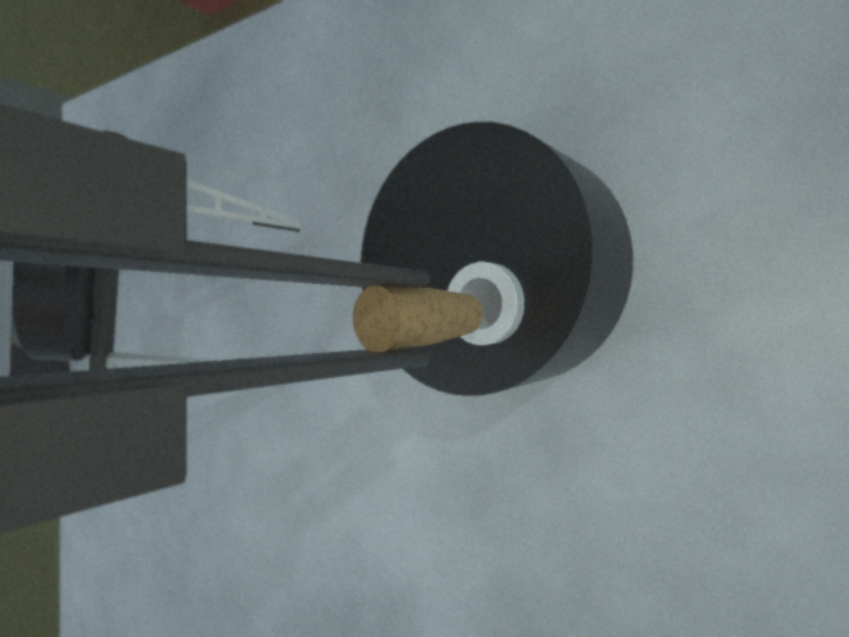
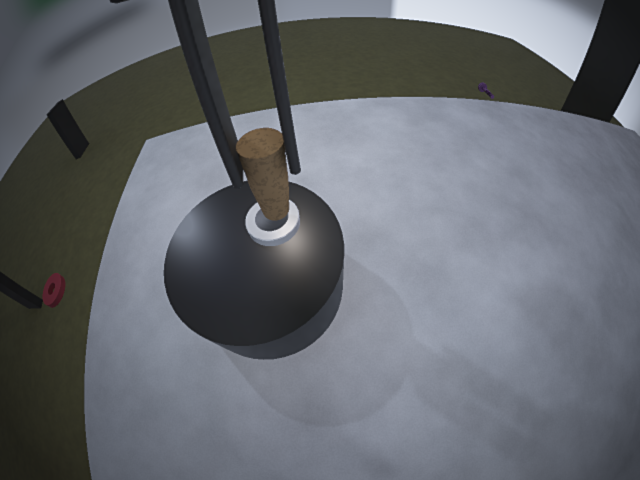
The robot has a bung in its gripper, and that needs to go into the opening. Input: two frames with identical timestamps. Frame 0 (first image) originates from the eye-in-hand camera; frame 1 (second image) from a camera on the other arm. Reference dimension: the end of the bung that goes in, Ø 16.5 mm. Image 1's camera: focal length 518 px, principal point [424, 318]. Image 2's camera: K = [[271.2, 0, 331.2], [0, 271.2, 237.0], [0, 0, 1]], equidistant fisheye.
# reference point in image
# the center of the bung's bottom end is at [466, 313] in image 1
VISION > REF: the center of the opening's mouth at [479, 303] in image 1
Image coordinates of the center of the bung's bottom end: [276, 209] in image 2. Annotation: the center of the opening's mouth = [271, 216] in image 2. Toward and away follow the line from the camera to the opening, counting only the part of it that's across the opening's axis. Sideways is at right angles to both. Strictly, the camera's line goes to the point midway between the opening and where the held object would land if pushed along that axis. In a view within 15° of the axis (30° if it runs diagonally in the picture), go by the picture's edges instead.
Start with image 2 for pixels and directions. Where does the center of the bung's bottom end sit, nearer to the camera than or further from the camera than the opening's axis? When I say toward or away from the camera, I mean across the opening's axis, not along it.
nearer
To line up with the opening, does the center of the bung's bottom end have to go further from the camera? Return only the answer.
yes
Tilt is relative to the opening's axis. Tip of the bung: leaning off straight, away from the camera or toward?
Away
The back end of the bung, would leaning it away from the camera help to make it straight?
Yes
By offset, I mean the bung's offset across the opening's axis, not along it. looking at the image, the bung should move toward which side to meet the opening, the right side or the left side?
the left side
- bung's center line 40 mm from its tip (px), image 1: [377, 319]
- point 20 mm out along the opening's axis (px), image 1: [444, 303]
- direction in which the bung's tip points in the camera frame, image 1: [0.64, -0.04, 0.77]
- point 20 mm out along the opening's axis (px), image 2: [262, 189]
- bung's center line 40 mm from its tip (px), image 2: [260, 143]
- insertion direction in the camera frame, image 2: [0.02, 0.54, 0.84]
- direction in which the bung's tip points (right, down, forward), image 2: [-0.01, 0.51, 0.86]
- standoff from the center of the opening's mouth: 6.3 mm
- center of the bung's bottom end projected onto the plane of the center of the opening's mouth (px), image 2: [278, 217]
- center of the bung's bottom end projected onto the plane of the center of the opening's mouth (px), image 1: [476, 313]
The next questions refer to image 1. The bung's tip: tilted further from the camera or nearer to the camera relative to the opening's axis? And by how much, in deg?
nearer, 3°
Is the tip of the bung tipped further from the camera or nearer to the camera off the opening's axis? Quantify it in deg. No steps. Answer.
nearer, 3°
